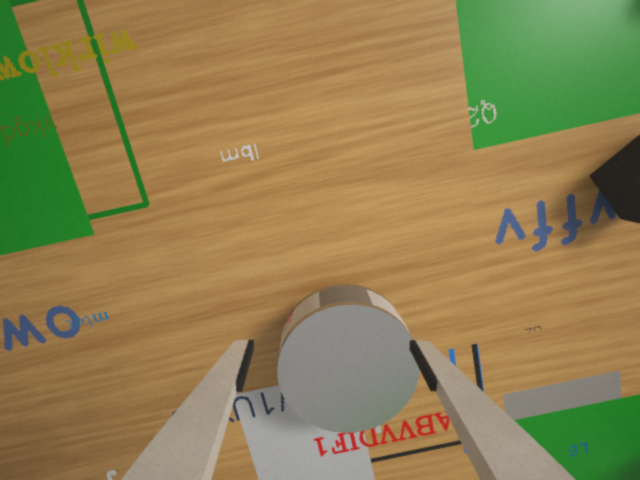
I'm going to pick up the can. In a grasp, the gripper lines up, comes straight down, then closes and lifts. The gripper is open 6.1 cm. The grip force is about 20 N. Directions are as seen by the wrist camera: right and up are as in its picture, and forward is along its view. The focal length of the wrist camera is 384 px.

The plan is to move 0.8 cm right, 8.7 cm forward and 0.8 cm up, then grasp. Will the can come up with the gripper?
No.

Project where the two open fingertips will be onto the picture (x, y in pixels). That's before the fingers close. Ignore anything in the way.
(291, 292) and (389, 293)
